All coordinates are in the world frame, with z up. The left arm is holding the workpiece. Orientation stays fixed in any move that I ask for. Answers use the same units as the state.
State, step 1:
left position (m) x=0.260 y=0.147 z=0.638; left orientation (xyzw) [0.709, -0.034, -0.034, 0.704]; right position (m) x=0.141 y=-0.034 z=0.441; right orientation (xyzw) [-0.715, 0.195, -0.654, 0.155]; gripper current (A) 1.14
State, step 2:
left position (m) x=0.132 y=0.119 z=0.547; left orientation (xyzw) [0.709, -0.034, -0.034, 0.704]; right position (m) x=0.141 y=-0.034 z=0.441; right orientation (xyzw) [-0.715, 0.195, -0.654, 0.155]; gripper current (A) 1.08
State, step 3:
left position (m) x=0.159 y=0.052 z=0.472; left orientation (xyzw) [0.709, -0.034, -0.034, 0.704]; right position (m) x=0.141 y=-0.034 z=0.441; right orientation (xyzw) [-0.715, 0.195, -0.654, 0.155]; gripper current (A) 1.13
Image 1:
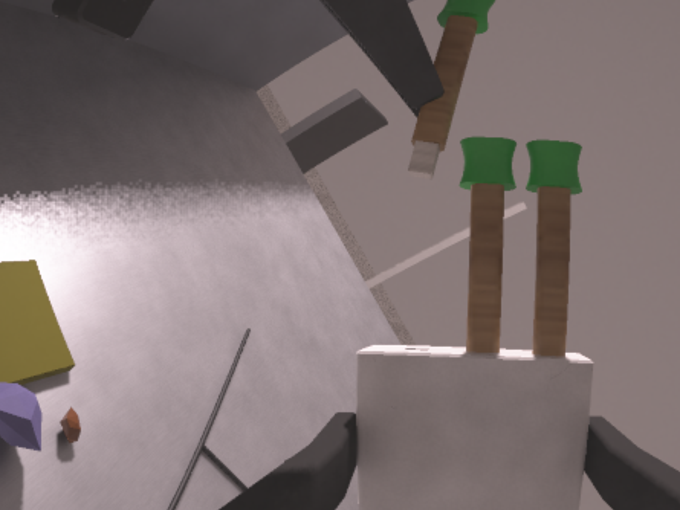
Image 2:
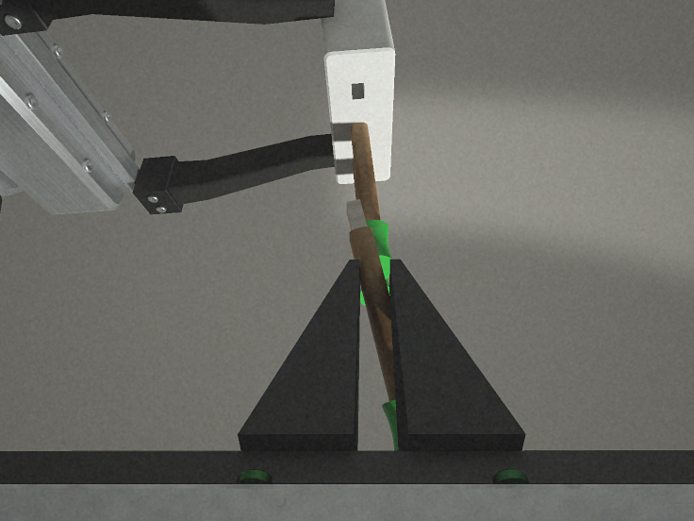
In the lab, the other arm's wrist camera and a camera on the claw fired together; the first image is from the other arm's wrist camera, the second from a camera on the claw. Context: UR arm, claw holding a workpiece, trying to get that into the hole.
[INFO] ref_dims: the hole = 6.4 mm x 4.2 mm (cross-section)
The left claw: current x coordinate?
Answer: 0.159

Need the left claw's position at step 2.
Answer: x=0.132 y=0.119 z=0.547

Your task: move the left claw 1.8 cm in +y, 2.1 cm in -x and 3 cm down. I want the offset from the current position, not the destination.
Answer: x=-0.021 y=0.018 z=-0.030
